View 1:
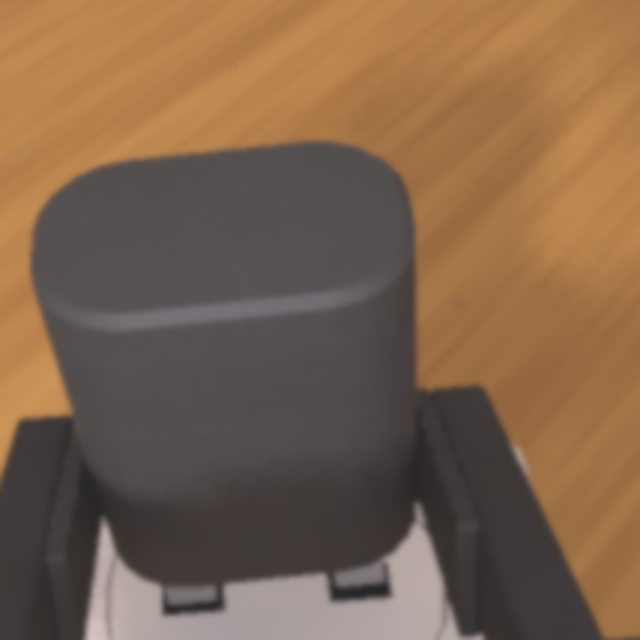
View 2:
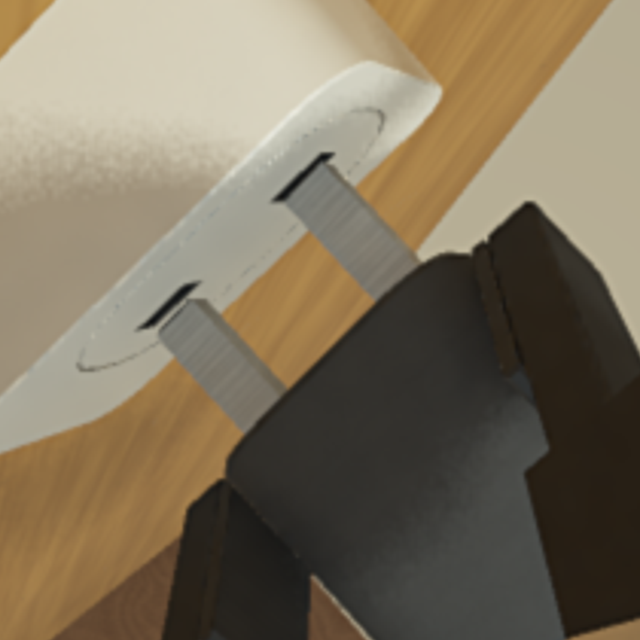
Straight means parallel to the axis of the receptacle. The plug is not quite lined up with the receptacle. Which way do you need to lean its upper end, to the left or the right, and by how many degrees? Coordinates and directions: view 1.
To the right, 2.7°

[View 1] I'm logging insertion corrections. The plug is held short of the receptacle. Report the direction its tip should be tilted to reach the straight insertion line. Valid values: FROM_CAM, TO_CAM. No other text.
TO_CAM

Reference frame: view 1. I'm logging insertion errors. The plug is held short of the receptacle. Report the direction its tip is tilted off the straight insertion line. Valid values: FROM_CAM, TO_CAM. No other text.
FROM_CAM

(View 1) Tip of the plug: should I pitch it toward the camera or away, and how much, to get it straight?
Toward, 3.6°
